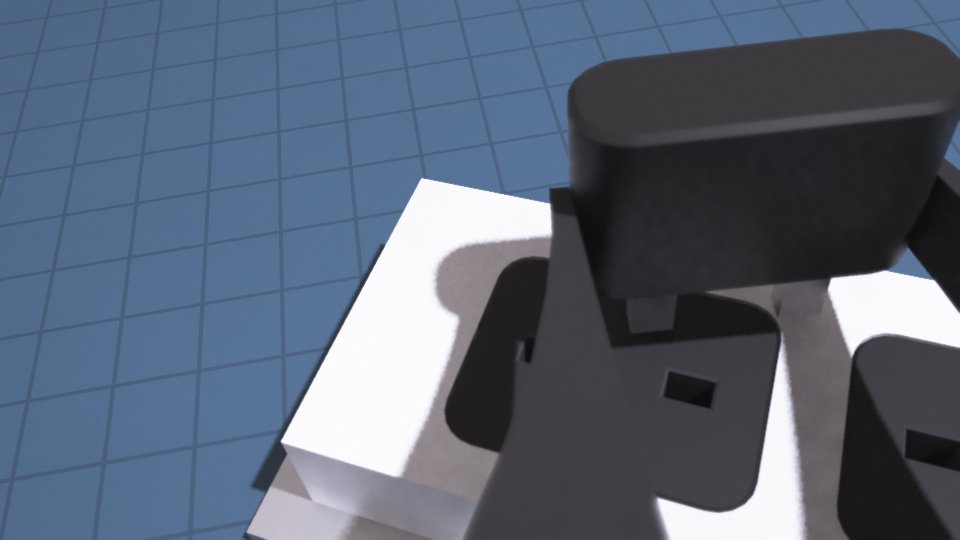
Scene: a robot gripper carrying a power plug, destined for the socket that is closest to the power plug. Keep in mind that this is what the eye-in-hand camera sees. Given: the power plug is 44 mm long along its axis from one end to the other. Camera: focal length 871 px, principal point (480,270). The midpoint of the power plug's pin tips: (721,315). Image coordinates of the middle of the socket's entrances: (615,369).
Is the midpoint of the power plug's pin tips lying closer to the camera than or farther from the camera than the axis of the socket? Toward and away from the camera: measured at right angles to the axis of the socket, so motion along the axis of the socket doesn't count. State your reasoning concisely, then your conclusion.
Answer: Tip at (721,315), socket at (615,369)
Gap along the axis ≈ 1.6 mm
Pushed straight in, it lands at (720,321)
Its miss has a component of 65.8 px farther from the camera
Scale that way ≈ 5.46 px/mm
Offset = 65.8 / 5.46 = 12.1 mm
Answer: Farther
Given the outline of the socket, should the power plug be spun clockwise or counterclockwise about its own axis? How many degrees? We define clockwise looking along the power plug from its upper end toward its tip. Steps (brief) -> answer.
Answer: Across its tip, its midline runs from (628,324) to (815,305)
Matched to the socket, that would run from (629,296) to (819,335)
So it's rolled about 23° counterclockwise
Answer: Clockwise, 23 degrees
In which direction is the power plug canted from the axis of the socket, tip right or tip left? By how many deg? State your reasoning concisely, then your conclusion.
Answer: Tip at (721,315)
30 mm back along its center line: (748,169)
If it were straight, that would be at (755,175)
The difference has a component of 6.8 px left
At about 8.27 px/mm, that's 6.8 / 8.27 = 0.8 mm
Its upper end leans asin(0.8 / 30) = 2° that way, so its tip points right
Answer: Right, 2 degrees
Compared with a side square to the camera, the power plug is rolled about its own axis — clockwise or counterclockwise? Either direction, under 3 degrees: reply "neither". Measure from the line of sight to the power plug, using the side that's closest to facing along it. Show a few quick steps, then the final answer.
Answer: Across its tip, its midline runs from (628,324) to (815,305)
Square to the camera, that would run from (629,298) to (819,333)
So it's rolled about 21° counterclockwise
Answer: Counterclockwise
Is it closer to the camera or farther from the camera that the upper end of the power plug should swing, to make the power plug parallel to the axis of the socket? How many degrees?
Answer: Closer, 2 degrees
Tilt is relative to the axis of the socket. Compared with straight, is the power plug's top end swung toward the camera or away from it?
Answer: The top end is swung away from the camera.
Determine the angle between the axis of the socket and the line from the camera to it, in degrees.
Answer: 32 degrees
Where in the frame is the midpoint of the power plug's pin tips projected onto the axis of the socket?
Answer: (615,364)
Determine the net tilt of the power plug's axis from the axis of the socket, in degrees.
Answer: 2 degrees
